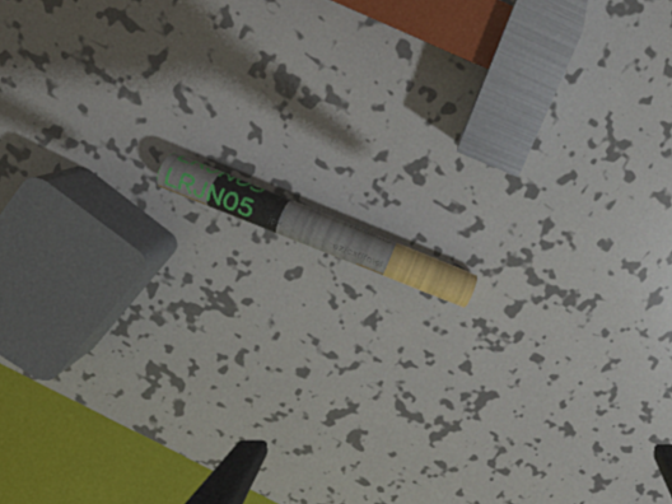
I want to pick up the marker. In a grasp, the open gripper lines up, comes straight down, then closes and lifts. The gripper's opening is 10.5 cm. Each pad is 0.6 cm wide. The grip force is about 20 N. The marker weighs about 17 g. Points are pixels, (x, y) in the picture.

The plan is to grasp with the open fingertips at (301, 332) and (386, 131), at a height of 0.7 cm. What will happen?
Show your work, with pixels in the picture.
Way in: clear.
The fingers overlap it by 0.9 cm from their tips.
Width at the pads: 1.5 cm
Once gripped, the pads press on it head-on.
Weight: about 17 g
Center of mass: (327, 234), 0.6 cm horizontally from the middle of where it's gripped
The pads can hold that.
Answer: It's held firmly, and lifts cleanly.
